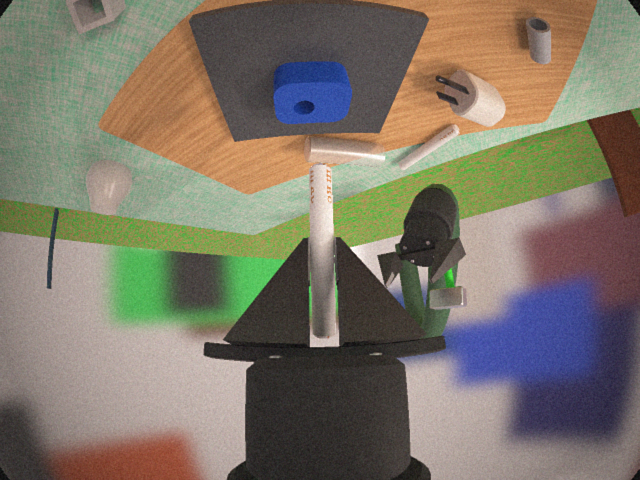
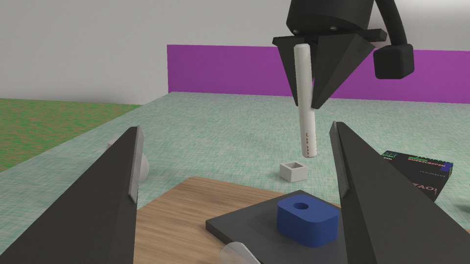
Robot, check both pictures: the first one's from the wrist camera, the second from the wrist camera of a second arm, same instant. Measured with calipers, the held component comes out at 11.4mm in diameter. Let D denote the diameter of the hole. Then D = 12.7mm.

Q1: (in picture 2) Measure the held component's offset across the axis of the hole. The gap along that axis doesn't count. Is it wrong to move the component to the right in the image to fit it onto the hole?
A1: Yes

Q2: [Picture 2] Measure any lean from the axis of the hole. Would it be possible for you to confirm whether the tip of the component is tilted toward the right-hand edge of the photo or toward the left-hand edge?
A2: It is tilted toward the right-hand edge.

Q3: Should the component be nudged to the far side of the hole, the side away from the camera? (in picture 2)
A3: Yes

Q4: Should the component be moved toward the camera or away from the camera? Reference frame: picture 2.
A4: away from the camera

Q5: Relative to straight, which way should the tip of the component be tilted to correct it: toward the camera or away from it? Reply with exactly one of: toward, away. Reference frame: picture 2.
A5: toward

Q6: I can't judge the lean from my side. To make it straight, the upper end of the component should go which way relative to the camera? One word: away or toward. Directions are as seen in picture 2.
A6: away
